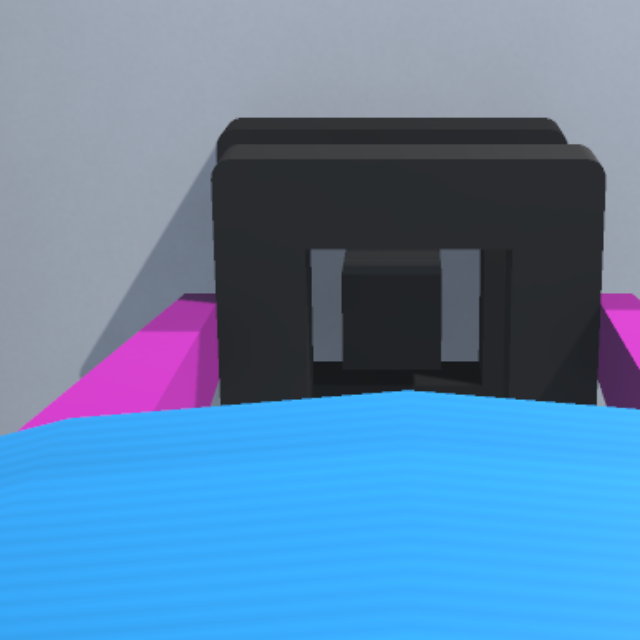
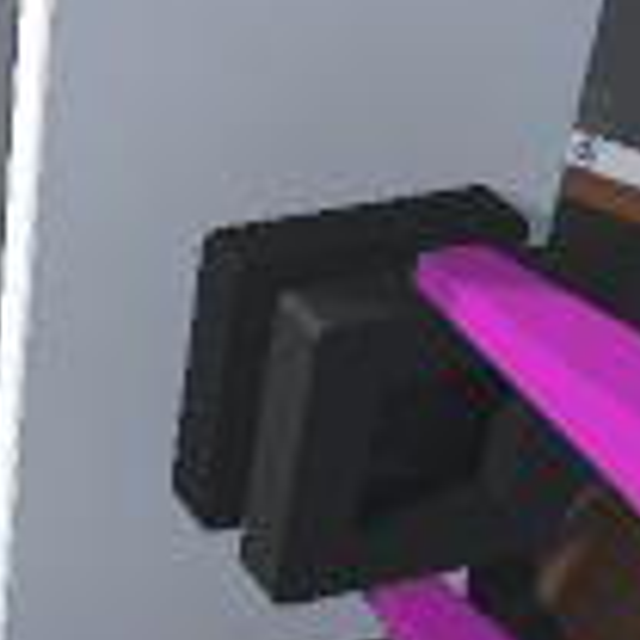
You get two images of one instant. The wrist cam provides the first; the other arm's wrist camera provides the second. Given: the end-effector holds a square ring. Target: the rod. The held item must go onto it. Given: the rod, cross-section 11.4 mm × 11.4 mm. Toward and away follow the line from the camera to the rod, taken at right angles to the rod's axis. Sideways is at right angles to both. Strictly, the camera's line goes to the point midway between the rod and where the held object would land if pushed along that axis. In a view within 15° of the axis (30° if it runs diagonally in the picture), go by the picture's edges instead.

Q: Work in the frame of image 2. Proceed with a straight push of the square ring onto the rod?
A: Yes. It's lined up and straight, so guide it straight on.
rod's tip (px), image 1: [391, 322]
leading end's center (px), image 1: [408, 322]
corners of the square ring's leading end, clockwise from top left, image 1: [221, 143], [595, 143], [581, 488], [235, 488]
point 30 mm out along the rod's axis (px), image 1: [388, 414]
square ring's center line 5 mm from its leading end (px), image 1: [408, 335]
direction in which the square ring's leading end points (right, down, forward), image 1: [0.00, -0.30, 0.95]
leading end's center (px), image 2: [403, 406]
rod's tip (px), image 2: [400, 418]
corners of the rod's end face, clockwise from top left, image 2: [367, 387], [449, 372], [433, 447], [353, 463]
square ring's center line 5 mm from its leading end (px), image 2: [425, 427]
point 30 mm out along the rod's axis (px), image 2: [538, 555]
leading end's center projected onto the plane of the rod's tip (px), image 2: [403, 405]
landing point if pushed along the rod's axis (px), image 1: [408, 322]
